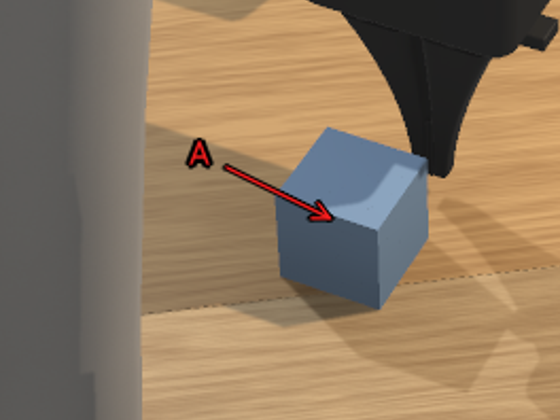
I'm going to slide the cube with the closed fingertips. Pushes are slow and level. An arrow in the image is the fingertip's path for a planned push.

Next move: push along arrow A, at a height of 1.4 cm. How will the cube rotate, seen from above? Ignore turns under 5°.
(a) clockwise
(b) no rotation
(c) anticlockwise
b
